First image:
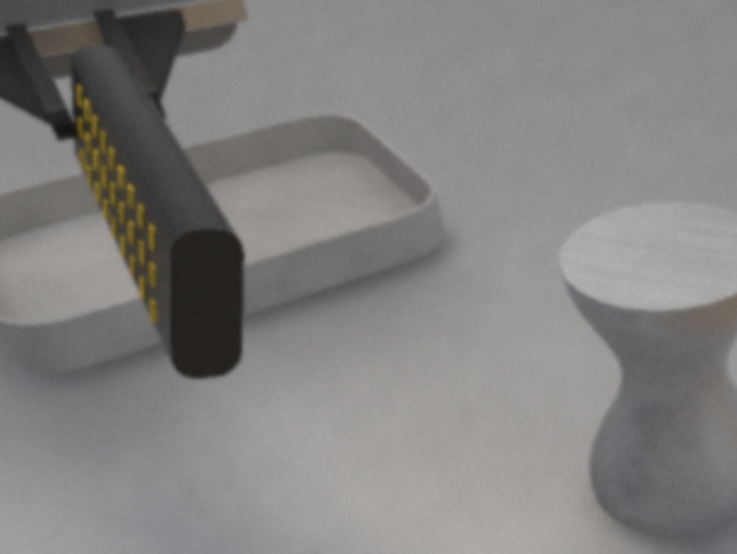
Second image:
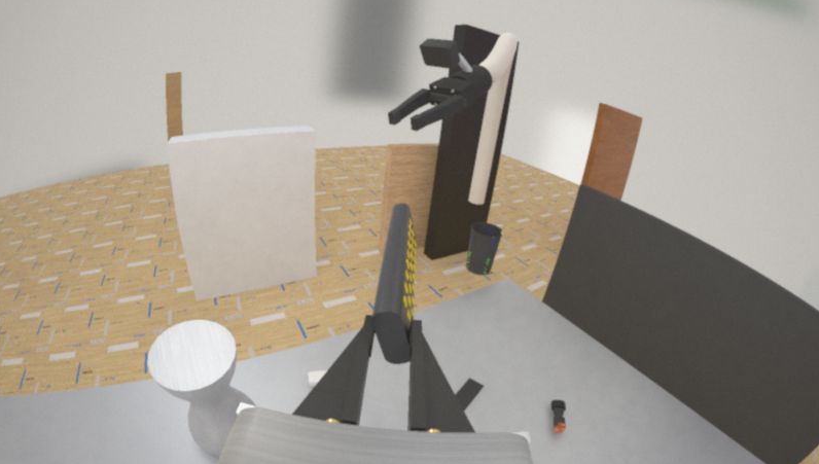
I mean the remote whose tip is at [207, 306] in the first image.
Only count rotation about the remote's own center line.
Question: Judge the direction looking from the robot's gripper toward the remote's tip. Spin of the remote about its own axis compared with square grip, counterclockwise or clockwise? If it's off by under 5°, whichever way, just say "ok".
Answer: counterclockwise
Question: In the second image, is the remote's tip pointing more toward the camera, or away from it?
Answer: away
